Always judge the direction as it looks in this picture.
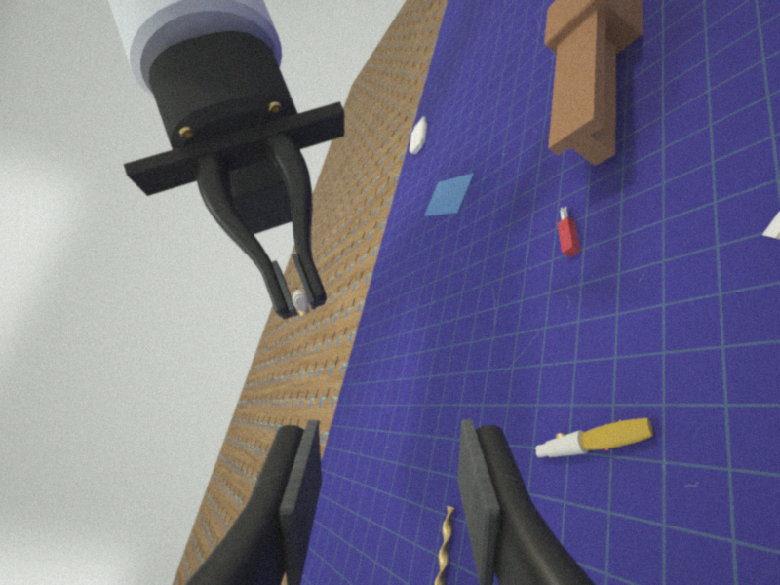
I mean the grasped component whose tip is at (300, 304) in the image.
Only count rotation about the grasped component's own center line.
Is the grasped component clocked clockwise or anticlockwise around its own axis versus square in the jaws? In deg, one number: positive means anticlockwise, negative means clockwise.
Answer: 0.0
